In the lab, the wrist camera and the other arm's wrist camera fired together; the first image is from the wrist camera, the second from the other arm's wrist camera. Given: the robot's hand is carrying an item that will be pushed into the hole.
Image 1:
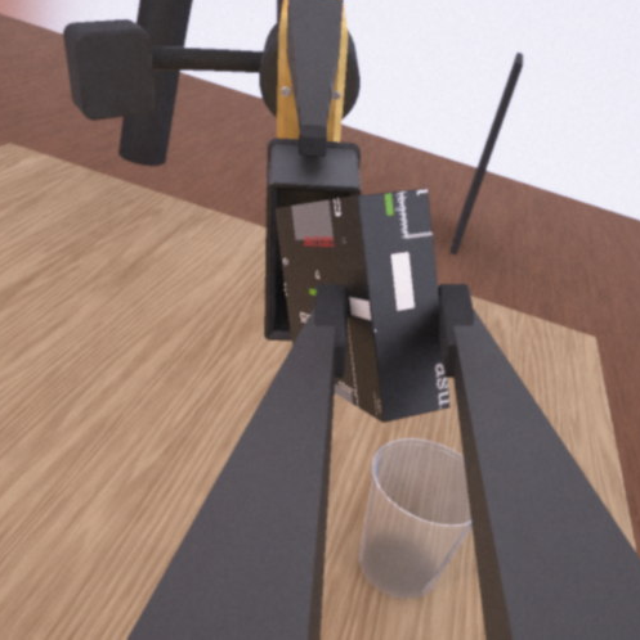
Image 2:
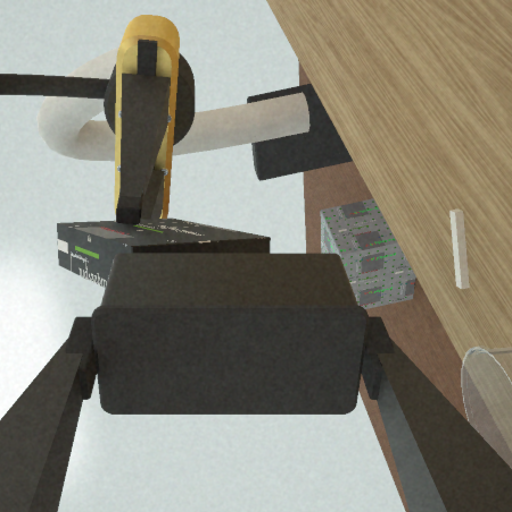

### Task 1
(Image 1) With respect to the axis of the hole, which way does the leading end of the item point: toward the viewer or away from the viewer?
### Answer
Away
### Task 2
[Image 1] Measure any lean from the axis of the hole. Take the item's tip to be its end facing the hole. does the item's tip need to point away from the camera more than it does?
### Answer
no
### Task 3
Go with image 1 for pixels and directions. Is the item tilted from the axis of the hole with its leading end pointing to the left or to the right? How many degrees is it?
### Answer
Left, 17°
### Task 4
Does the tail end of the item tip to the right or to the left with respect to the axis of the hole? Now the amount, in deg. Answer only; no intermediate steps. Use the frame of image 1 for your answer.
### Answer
Right, 17°
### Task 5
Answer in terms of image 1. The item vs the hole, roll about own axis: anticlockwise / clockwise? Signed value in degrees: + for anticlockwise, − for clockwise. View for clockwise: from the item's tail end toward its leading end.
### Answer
+6
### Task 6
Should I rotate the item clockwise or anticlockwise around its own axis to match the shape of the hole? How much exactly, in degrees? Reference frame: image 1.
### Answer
Clockwise, 6°
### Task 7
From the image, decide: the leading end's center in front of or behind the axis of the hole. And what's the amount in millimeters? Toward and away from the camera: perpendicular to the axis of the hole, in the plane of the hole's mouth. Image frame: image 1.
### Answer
In front, 7.1 mm
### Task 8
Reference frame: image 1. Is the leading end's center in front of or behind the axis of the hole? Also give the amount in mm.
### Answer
In front, 7.1 mm
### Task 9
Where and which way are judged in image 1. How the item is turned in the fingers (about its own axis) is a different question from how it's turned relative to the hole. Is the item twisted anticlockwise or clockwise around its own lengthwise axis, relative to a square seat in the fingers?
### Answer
Anticlockwise
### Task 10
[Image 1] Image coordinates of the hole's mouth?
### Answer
(309, 269)
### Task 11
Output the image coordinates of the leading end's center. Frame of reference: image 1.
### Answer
(311, 286)
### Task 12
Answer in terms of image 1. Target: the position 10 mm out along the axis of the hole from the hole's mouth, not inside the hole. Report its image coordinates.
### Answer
(309, 283)
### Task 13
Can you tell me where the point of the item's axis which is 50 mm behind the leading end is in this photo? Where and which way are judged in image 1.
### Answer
(361, 296)
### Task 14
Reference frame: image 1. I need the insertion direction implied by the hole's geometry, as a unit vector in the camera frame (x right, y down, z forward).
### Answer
[-0.07, -0.57, 0.82]
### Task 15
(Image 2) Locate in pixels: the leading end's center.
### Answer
(205, 267)
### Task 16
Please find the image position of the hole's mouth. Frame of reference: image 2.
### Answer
(226, 298)
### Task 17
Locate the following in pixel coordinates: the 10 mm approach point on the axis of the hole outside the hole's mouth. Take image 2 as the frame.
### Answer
(226, 283)
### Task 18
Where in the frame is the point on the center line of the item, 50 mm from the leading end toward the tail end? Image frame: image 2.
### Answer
(146, 249)
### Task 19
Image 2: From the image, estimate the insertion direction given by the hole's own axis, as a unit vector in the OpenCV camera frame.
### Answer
[0.00, 0.52, -0.85]
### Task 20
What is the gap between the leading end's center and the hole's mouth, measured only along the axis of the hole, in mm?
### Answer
21.9 mm
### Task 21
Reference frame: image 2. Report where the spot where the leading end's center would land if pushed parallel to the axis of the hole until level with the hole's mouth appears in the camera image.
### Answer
(204, 299)
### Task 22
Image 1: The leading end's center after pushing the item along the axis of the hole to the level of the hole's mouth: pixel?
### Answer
(311, 253)
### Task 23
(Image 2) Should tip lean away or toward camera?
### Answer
away
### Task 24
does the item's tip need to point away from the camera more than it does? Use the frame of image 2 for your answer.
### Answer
yes
